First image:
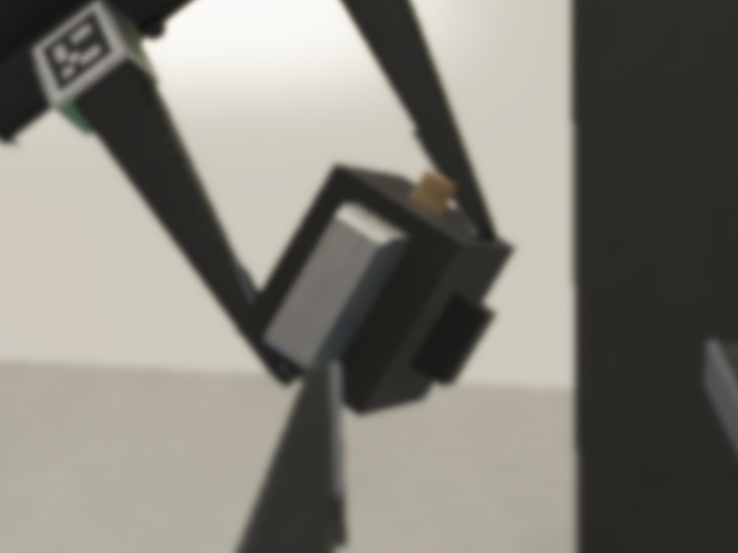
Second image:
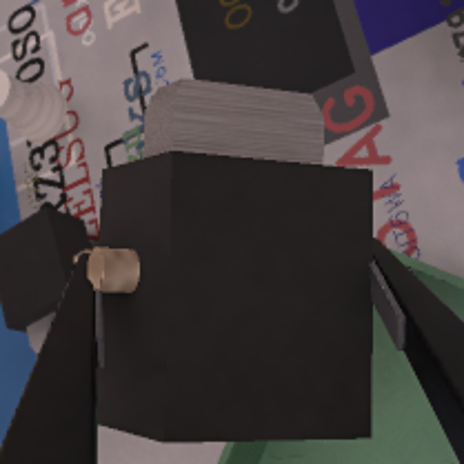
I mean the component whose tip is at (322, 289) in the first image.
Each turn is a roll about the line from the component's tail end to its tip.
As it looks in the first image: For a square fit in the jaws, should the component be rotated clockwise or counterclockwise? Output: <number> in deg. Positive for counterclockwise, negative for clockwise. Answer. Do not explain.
-23
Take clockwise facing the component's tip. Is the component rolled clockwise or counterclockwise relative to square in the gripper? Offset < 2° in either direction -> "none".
counterclockwise
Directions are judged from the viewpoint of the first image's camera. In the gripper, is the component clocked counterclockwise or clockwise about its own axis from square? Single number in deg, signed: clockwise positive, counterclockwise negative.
-23
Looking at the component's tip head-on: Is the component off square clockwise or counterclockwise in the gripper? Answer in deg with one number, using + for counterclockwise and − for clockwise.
23
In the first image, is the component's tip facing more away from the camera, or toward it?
toward
